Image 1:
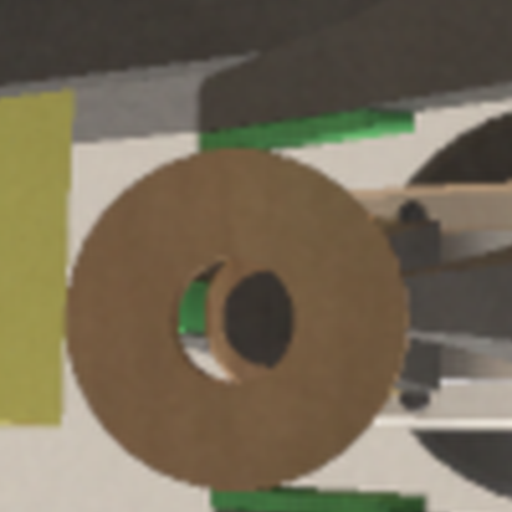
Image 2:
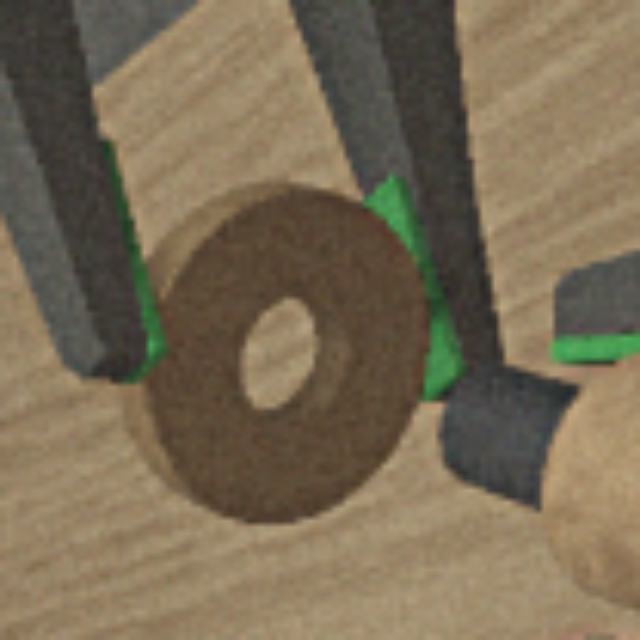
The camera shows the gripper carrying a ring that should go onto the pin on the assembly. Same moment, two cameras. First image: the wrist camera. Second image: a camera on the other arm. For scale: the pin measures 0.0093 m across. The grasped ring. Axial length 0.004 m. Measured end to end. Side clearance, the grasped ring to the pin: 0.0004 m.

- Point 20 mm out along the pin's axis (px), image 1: (245, 319)
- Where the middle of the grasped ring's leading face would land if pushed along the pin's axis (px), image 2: (489, 425)
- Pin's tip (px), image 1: (270, 318)
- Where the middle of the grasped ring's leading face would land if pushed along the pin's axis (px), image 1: (270, 318)
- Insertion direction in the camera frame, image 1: [0.22, -0.01, 0.98]
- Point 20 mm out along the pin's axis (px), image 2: (329, 371)

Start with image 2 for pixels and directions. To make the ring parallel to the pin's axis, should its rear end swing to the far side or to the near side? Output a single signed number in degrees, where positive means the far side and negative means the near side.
0
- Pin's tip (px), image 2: (489, 425)
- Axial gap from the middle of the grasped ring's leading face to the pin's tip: 24.8 mm

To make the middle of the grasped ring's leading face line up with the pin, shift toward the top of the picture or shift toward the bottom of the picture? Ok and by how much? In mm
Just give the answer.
0.0 mm
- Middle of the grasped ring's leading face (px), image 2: (294, 359)
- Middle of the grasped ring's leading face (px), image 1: (238, 319)

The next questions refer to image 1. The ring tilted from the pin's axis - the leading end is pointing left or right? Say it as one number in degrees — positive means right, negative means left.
0
